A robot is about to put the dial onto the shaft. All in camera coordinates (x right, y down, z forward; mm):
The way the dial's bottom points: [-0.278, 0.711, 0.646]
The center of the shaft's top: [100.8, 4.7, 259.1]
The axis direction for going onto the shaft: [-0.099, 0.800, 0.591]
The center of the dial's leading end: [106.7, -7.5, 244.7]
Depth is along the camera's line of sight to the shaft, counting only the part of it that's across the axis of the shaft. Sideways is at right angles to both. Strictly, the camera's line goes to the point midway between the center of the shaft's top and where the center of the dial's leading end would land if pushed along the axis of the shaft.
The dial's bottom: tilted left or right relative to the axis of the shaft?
Left

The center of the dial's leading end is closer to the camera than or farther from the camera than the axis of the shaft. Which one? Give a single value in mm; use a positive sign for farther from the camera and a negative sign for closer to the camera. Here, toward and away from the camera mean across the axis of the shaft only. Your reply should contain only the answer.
-2

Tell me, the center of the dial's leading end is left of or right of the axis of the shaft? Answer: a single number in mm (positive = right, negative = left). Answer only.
6
